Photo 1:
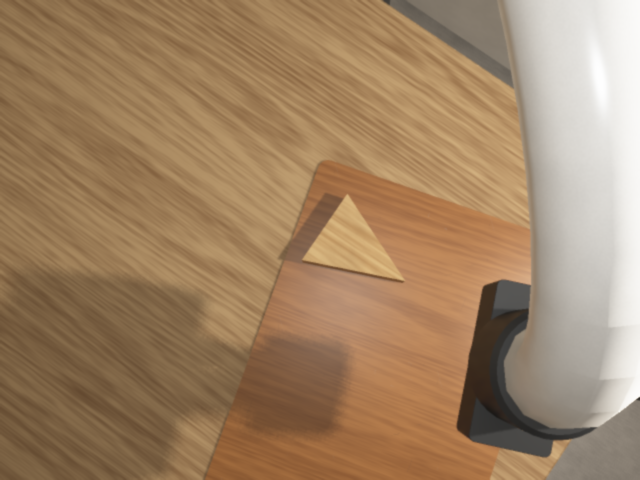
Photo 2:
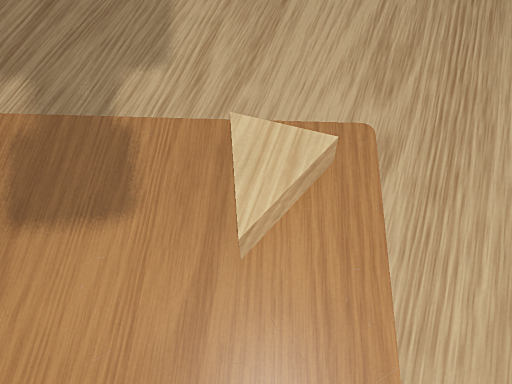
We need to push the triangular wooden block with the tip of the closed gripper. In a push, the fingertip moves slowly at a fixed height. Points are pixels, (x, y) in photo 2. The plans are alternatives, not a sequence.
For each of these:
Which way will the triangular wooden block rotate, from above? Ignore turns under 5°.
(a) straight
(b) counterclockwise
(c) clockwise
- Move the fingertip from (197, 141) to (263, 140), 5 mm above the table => c
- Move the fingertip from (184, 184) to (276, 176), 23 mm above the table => b
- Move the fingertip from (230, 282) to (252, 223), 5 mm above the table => a
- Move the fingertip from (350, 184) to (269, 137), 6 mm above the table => b
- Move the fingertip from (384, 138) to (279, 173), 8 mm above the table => a
